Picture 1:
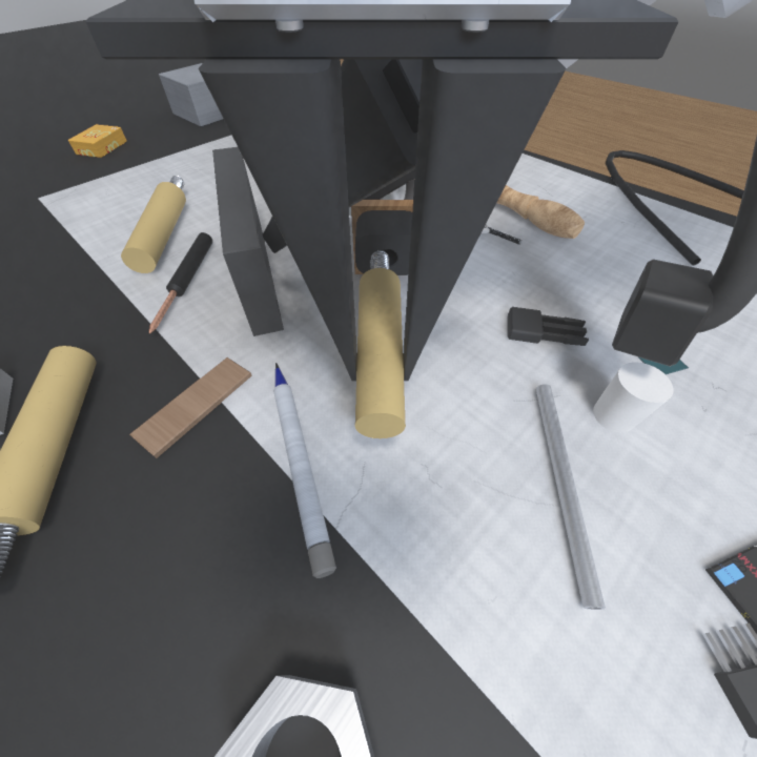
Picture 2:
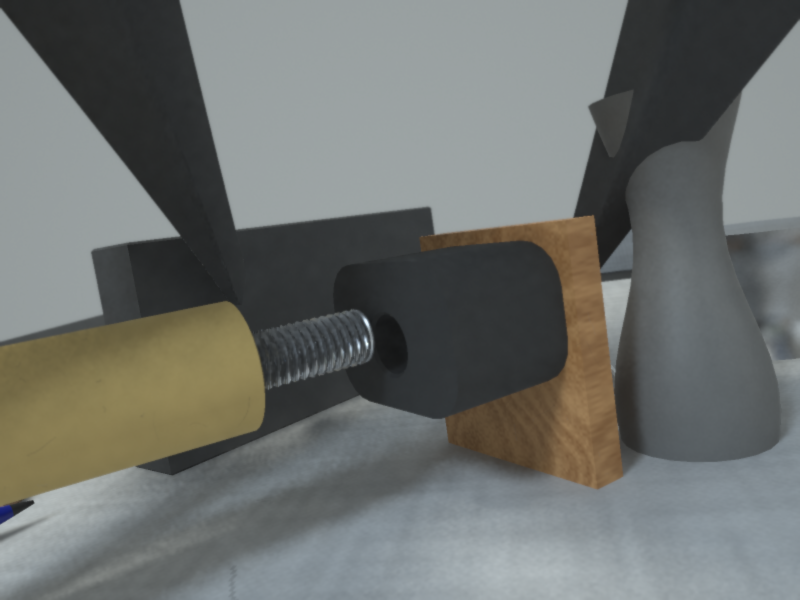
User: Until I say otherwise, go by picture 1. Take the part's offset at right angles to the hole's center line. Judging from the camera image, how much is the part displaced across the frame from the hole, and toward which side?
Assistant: 4.5 mm toward the left
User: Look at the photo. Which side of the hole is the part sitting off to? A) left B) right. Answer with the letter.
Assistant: A
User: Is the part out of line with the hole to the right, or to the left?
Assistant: left
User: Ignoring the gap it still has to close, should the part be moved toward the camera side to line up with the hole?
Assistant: No
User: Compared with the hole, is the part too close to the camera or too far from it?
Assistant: Too close
